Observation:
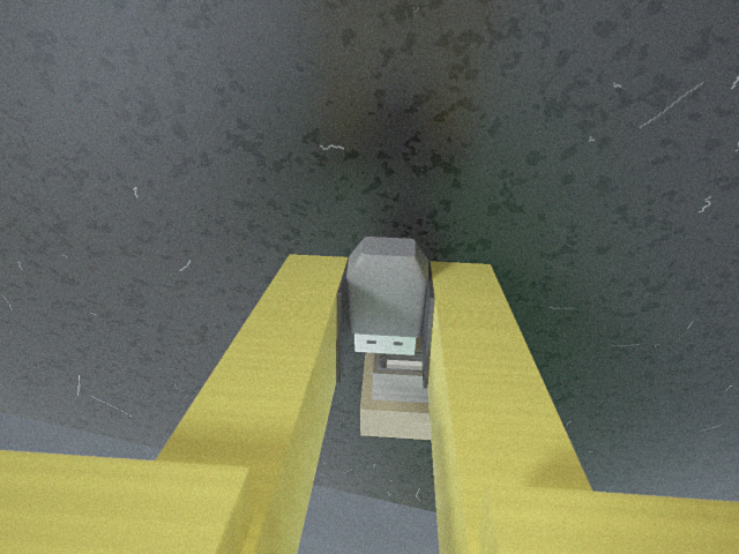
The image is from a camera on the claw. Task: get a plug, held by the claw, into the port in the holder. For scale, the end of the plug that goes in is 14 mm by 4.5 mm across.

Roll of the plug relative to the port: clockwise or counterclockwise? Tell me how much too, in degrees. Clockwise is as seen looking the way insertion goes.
0.0°
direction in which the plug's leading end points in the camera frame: [0.00, 0.70, 0.71]

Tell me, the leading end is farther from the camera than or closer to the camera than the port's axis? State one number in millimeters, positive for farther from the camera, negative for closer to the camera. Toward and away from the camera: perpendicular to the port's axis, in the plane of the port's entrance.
0
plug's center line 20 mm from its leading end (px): (387, 289)
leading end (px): (384, 346)

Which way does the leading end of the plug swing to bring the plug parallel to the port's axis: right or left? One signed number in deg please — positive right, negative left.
0.1
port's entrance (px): (409, 361)
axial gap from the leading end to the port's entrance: 5 mm
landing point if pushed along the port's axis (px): (384, 359)
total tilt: 0.1°
